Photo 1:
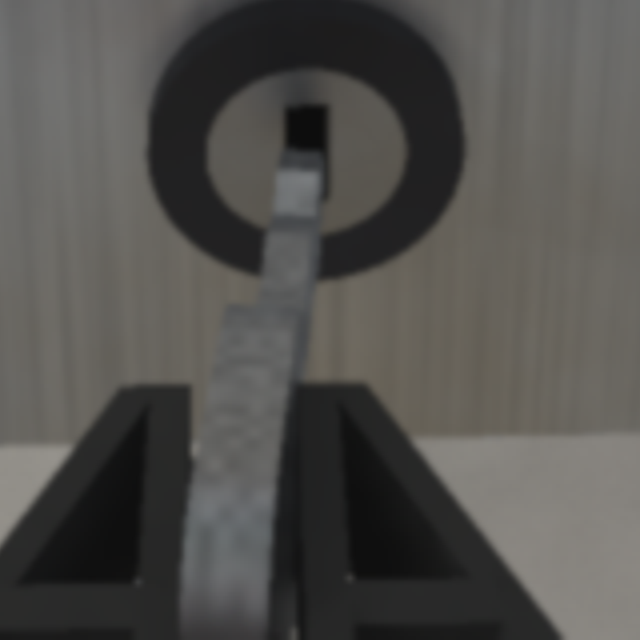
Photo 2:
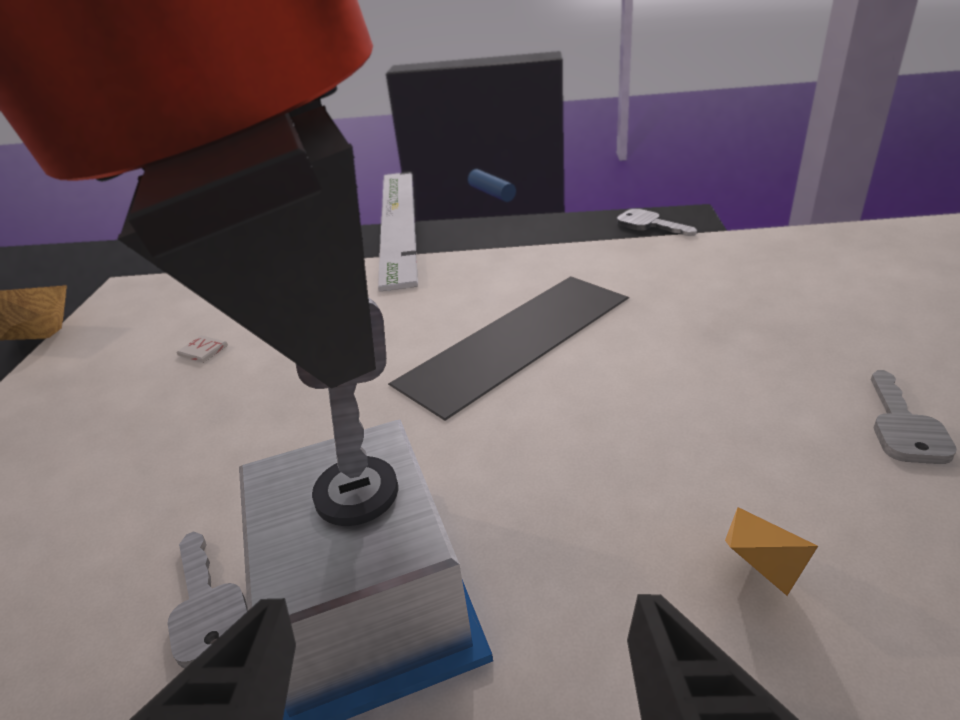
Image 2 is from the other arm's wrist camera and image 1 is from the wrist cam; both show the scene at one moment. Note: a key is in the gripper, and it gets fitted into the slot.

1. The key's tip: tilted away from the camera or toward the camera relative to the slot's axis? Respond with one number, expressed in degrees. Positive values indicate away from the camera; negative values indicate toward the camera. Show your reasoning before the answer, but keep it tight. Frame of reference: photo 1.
Tip at (303, 176)
30 mm back along its center line: (261, 477)
If it were straight, that would be at (321, 539)
The difference has a component of 58.6 px toward the camera
At about 14.92 px/mm, that's 58.6 / 14.92 = 3.9 mm
Its back end leans asin(3.9 / 30) = 7° that way, so its tip points away from the camera
So: 7
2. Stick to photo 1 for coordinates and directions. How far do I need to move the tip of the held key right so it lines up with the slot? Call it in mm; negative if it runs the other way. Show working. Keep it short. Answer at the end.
Tip at (303, 176), slot at (306, 153)
Gap along the axis ≈ 3.3 mm
Pushed straight in, it lands at (302, 145)
Its miss has a component of 3.9 px left
Scale that way ≈ 14.78 px/mm
Offset = 3.9 / 14.78 = 0.3 mm
So: 0.3
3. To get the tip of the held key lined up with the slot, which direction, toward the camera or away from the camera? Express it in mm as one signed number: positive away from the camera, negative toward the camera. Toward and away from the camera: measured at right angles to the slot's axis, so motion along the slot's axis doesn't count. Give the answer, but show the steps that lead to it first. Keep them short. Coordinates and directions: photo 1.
Photo 1: tip at (303, 176), slot at (306, 153)
Photo 2: tip at (354, 474), slot at (354, 485)
Let g be the gap along the axis, d the offset away from photo 1's camera, and s the offset to the right in photo 1
s ≈ -0.3 mm
In photo 1 it looks 1.4 mm out along the axis: 0.59 g + 0.81 d = 1.4
In photo 2 it looks 2.6 mm out along the axis: 0.73 g - 0.03 d - 0.68 s = 2.6
Solving: g = 3.3 mm, d = -0.6 mm
So: 0.6
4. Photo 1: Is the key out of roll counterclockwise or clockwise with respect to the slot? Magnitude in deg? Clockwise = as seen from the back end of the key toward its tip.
1° clockwise
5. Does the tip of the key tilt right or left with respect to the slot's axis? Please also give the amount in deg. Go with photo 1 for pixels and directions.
6° right
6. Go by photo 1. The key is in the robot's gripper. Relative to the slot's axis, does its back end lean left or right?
Left
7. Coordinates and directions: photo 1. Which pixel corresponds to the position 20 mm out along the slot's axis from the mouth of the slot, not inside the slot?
(317, 364)
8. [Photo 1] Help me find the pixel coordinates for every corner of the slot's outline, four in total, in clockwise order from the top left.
(283, 104), (329, 104), (328, 201), (283, 202)
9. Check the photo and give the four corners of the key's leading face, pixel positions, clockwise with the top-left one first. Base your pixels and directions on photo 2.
(349, 472), (357, 470), (359, 476), (350, 478)
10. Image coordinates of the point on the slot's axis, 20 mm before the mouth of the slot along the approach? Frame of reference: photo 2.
(337, 426)
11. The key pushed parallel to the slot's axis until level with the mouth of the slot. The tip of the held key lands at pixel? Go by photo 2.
(356, 483)
